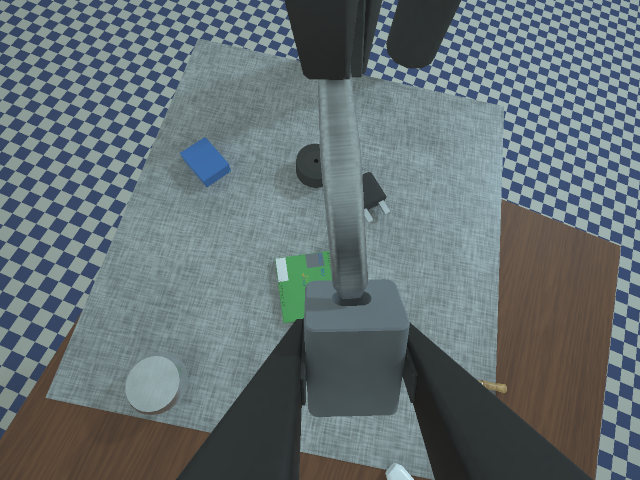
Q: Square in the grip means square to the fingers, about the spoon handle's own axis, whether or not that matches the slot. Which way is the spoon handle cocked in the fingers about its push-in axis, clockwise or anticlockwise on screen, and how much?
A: anticlockwise, 25.1°

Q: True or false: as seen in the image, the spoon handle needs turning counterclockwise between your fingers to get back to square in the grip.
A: False

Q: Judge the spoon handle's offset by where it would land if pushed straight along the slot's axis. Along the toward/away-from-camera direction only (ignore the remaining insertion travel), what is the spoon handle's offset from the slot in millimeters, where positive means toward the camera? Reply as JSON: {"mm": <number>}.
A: {"mm": 3.2}

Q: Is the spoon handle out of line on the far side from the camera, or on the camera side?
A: On the camera side, 3.2 mm.

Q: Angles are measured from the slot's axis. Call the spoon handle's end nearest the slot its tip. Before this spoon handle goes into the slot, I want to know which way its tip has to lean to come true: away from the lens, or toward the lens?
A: Away from the lens

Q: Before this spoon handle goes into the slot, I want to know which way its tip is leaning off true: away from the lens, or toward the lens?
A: Toward the lens

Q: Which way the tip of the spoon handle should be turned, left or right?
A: It should be turned to the left.

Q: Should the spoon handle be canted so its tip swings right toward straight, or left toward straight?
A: Left
